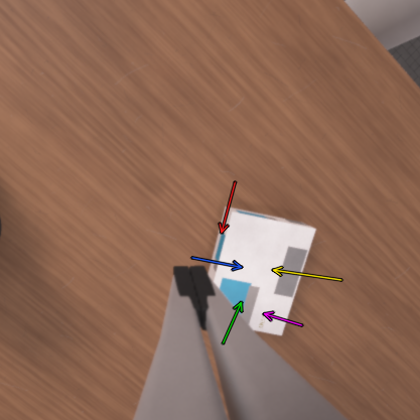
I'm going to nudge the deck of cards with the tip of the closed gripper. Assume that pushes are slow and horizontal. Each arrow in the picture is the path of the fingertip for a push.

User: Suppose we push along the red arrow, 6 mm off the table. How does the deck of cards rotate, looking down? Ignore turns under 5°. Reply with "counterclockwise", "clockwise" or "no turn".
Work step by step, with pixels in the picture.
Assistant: The push goes from [235, 182] to [221, 232].
In the picture, it goes mostly down.
The center of mass is at [253, 270].
The push's line passes left of the center of mass.
Pushing down, left of the center of mass, turns it counterclockwise.
Answer: counterclockwise
